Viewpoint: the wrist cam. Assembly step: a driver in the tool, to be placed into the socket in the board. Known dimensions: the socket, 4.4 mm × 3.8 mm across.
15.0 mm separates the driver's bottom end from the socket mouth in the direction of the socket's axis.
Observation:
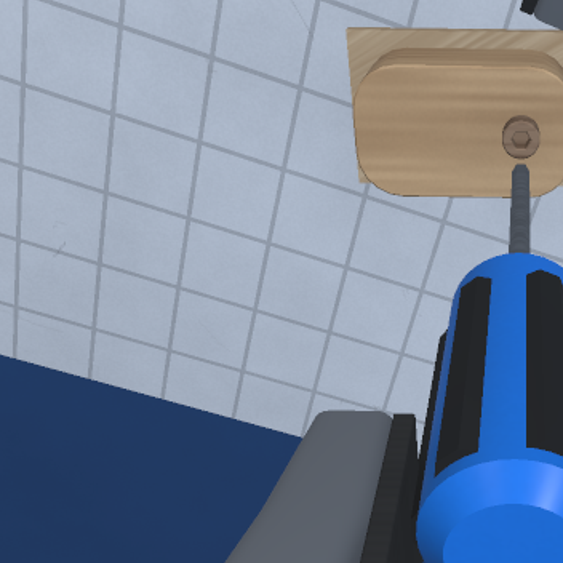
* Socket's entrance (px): (521, 140)
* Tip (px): (520, 171)
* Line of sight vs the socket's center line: 16 deg
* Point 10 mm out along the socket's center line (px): (520, 153)
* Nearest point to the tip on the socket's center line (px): (520, 160)
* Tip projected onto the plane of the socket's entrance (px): (520, 150)
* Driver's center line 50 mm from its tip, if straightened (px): (520, 266)

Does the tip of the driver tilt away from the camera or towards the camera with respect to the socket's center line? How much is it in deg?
Towards, 1 deg

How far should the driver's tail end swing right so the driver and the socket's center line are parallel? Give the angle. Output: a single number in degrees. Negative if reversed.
0

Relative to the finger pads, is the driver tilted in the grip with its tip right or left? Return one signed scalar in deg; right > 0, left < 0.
0

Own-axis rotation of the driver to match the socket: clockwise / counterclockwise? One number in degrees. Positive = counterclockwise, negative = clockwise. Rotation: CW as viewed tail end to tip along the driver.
-1

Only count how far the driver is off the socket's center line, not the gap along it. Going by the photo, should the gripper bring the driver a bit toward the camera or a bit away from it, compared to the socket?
A bit toward the camera, 2.2 mm.

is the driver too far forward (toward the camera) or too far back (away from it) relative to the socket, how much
too far back, 2.2 mm
